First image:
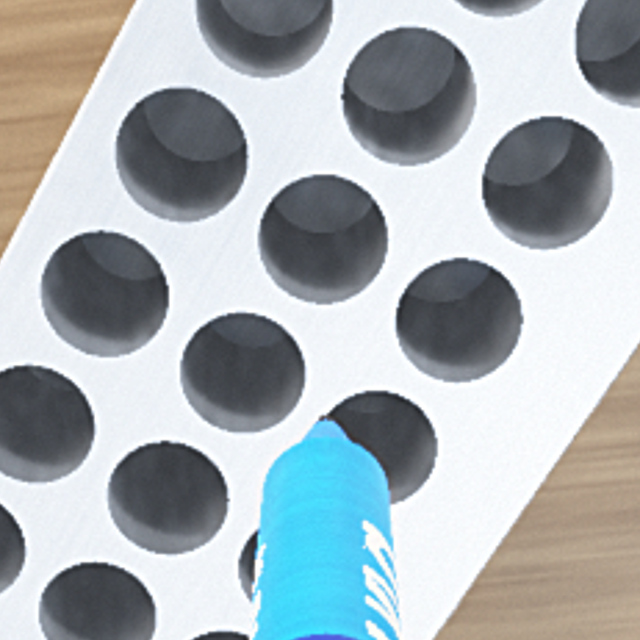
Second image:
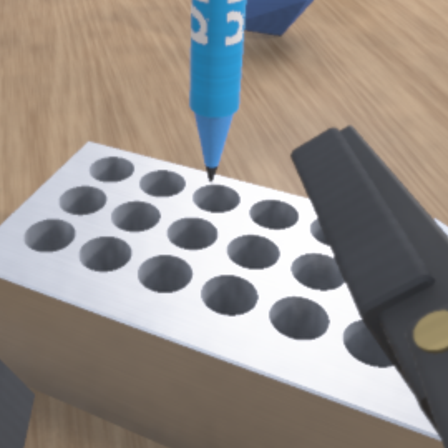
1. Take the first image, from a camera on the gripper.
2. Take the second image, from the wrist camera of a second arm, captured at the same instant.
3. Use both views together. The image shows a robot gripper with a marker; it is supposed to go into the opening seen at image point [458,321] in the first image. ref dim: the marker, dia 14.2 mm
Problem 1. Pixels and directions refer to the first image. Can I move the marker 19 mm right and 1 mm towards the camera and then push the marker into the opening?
Yes. It's already straight, so go ahead.
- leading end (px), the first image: [325, 419]
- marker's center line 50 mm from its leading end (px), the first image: [325, 583]
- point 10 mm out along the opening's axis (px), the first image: [464, 342]
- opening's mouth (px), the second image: [229, 294]
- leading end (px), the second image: [210, 181]
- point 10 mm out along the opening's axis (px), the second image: [231, 270]
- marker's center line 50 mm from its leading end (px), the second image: [217, 27]
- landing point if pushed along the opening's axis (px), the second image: [207, 255]
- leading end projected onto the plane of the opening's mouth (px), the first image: [325, 349]
